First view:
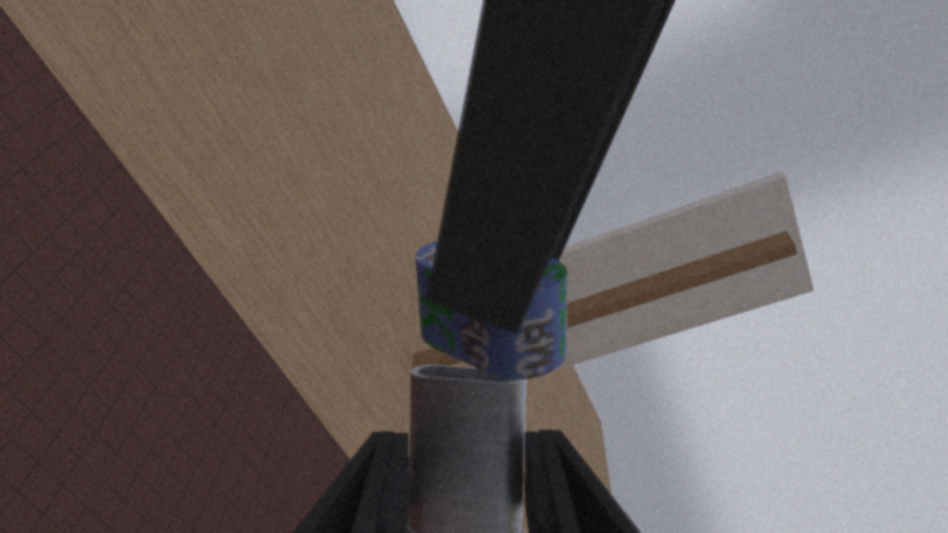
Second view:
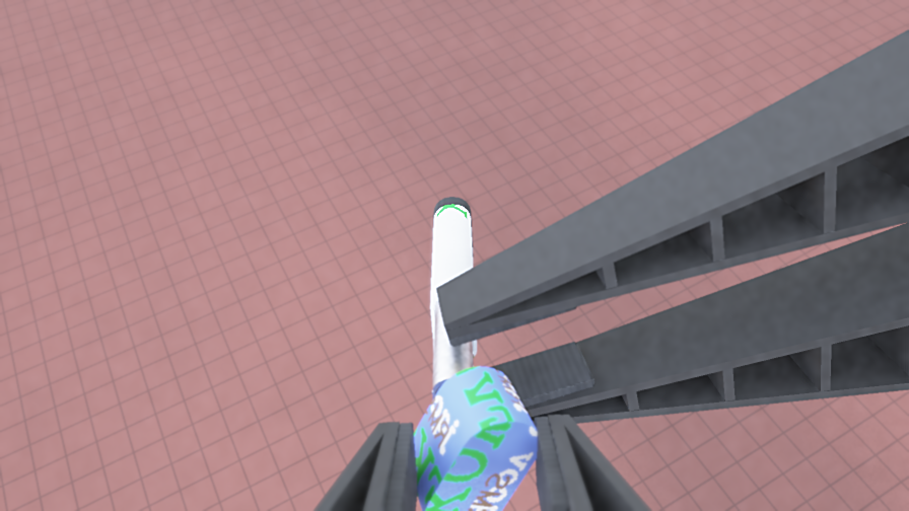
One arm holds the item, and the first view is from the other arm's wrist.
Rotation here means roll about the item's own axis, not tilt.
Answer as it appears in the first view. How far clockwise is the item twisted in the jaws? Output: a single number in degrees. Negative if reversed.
31
